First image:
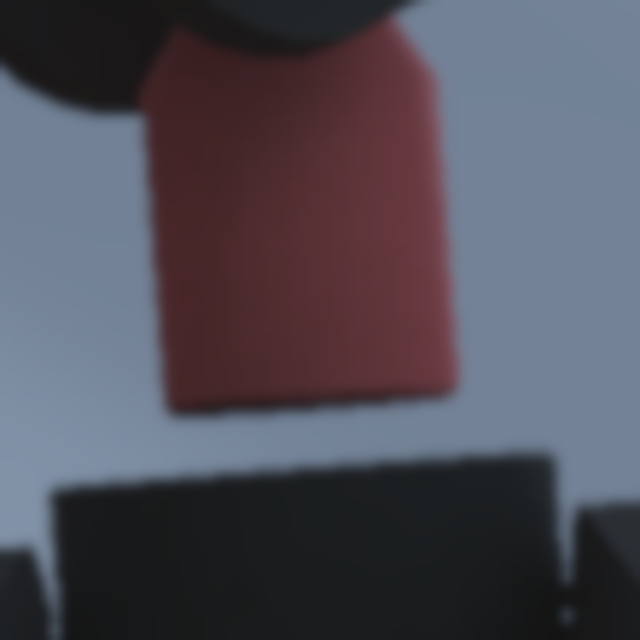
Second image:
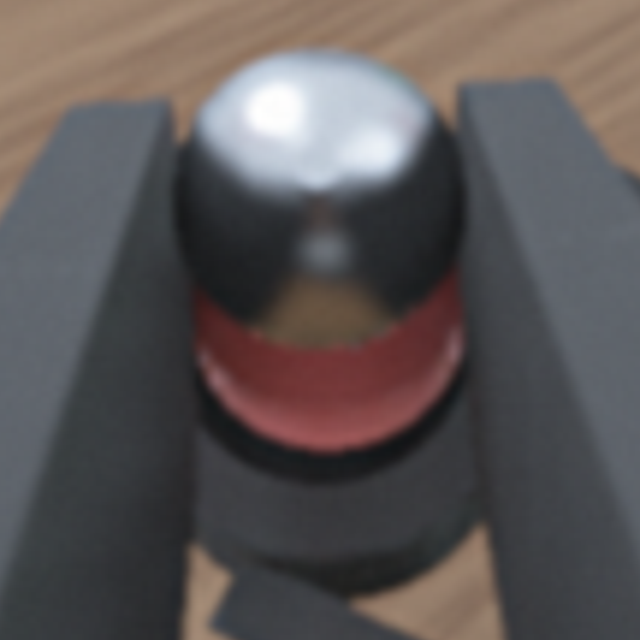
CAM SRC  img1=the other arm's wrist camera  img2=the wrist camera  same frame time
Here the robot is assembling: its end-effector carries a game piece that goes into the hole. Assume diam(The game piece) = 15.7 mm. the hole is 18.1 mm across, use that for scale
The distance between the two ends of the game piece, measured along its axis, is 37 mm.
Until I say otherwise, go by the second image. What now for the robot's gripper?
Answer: It's lined up and straight, so push it straight in.
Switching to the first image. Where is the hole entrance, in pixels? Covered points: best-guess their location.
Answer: (303, 468)
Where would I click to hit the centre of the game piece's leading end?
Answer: (313, 407)
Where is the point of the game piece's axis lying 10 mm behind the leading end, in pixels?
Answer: (299, 218)
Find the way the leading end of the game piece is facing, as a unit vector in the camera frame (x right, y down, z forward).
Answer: [0.07, 1.00, 0.00]
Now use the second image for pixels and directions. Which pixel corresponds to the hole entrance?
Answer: (323, 332)
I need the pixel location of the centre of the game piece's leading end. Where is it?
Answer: (330, 313)
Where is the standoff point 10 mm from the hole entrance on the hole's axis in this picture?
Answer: (319, 302)
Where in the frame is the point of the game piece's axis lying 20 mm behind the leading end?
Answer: (324, 243)
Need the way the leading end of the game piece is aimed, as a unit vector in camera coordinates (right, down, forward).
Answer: [-0.07, 0.27, 0.96]
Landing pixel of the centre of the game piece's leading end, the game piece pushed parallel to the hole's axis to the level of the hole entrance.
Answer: (330, 322)
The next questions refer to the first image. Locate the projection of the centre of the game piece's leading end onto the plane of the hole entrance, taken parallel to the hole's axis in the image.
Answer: (317, 467)
